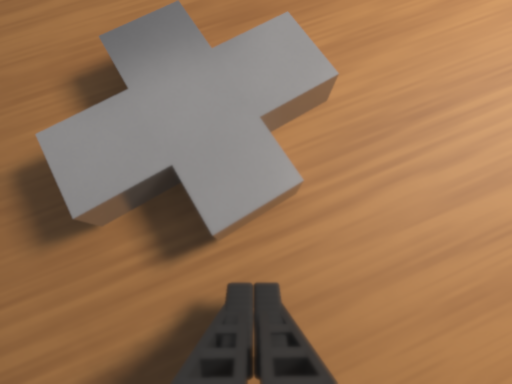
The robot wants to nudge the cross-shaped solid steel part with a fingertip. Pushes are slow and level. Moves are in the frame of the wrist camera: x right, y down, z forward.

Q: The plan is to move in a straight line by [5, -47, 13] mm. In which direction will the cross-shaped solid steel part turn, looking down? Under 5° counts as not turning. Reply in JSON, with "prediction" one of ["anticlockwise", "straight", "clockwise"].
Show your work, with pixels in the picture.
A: The push goes from [253, 296] to [270, 137].
In the picture, it goes mostly up.
The center of mass is at [197, 115].
The push's line passes right of the center of mass.
Pushing up, right of the center of mass, turns it counterclockwise.
Answer: {"prediction": "anticlockwise"}
